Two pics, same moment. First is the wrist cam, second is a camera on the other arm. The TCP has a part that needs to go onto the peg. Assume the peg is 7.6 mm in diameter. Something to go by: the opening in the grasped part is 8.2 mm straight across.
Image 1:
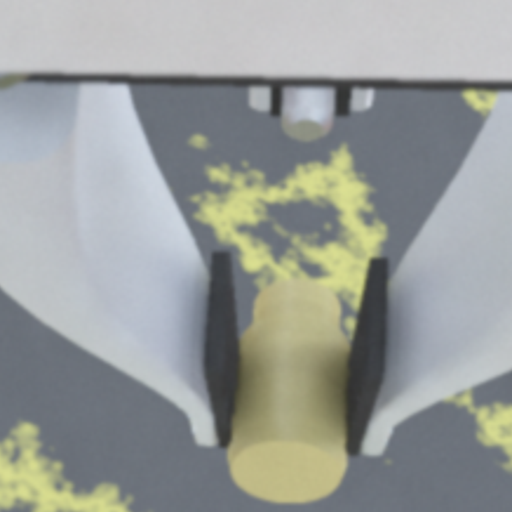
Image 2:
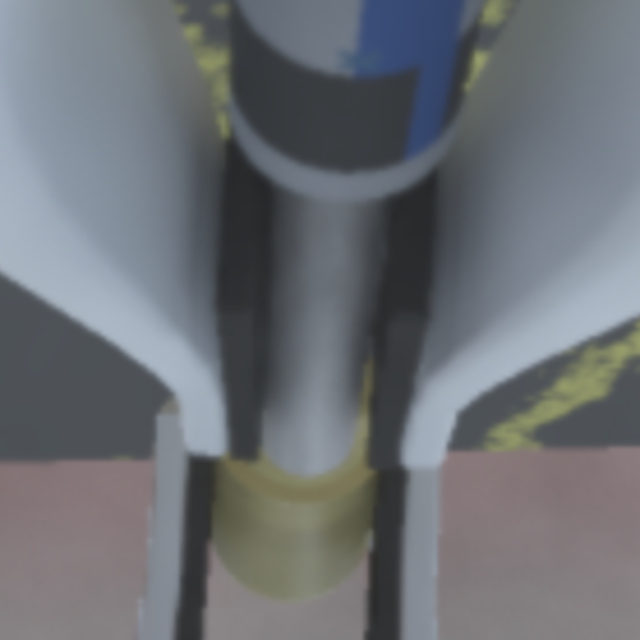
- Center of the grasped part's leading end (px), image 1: (297, 306)
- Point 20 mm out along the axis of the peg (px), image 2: (297, 516)
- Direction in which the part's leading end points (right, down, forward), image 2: [-0.01, -0.51, -0.86]
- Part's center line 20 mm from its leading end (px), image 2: (293, 486)
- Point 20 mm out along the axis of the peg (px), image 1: (300, 241)
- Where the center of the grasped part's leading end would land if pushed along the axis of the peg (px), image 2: (316, 278)
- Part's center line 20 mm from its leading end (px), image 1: (290, 412)
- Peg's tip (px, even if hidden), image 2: (306, 436)
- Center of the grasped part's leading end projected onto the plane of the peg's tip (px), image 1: (303, 189)
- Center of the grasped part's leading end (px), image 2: (306, 379)
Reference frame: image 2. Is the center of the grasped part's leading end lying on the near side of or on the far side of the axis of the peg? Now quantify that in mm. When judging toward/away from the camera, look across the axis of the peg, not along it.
14.0 mm to the far side
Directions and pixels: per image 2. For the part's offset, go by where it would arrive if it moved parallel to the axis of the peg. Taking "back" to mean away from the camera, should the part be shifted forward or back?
forward
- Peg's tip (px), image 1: (306, 130)
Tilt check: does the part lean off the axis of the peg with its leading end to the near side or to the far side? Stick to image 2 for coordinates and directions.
Far side
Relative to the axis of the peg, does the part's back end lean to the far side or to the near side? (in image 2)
Near side
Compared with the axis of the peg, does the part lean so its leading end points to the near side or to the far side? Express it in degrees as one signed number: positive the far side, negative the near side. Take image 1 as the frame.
10
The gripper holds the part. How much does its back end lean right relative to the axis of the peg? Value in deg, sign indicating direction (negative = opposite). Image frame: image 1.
-1
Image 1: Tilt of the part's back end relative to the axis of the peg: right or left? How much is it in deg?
1 deg left
